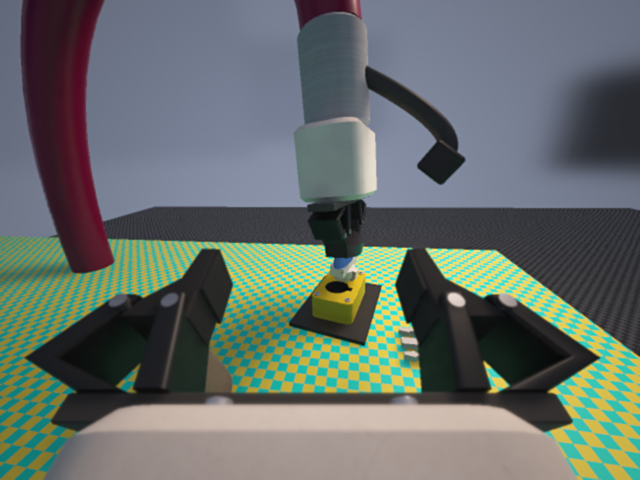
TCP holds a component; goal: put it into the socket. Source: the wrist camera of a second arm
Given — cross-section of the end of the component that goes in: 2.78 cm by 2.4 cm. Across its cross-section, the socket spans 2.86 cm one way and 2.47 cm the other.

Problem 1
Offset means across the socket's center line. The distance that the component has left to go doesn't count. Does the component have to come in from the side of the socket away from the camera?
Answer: Yes
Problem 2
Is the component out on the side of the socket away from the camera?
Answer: Yes
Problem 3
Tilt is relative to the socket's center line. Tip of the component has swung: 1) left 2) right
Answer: 1
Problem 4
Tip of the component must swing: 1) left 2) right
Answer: 2
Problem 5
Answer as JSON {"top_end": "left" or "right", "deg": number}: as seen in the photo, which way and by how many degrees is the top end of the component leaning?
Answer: {"top_end": "right", "deg": 4.5}
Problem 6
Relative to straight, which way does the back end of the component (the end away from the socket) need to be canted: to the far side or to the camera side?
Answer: Far side
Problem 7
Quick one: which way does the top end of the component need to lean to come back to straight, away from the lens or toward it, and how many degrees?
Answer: Away from the lens, 8.6°
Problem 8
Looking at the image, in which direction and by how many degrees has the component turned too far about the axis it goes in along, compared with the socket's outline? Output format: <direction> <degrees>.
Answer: clockwise 8.4
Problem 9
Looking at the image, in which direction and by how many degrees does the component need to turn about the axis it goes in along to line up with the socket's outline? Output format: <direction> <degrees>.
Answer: counterclockwise 8.4
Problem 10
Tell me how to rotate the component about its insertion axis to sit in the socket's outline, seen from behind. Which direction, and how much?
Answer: Counterclockwise, 8.4 degrees
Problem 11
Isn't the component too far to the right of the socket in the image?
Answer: Yes
